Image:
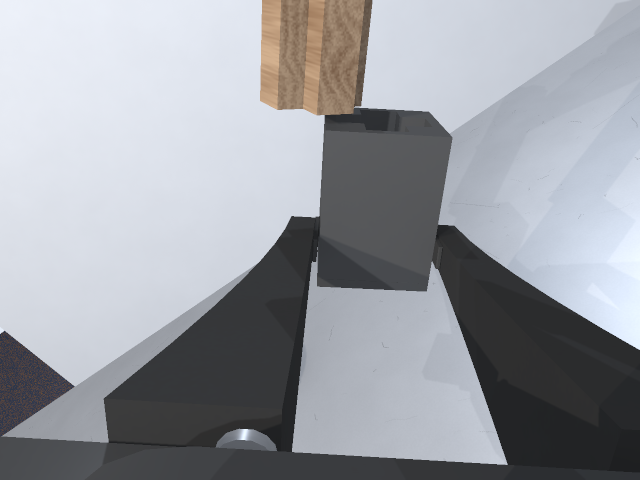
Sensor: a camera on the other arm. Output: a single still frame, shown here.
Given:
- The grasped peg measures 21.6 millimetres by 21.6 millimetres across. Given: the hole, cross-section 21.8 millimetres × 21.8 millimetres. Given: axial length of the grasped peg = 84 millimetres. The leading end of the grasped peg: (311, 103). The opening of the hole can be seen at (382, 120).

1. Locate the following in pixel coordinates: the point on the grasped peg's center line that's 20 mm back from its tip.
(317, 8)
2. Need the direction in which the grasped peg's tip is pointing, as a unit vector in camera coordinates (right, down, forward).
[-0.08, 0.89, 0.45]
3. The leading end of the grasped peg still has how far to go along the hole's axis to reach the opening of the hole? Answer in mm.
2.9 mm
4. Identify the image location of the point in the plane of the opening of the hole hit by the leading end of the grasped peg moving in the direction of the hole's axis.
(310, 116)
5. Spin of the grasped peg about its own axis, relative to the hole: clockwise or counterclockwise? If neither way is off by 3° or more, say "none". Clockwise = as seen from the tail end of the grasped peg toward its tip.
Counterclockwise
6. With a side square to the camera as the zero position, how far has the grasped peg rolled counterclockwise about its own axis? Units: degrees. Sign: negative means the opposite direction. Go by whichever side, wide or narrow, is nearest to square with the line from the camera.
29.3
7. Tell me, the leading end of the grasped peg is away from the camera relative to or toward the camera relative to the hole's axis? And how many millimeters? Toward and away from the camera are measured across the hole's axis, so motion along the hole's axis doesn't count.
Toward, 1.1 mm
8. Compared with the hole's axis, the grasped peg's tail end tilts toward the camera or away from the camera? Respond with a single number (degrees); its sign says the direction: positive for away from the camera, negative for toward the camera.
-0.6
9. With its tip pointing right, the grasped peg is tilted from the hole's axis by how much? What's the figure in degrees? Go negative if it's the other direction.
-1.3
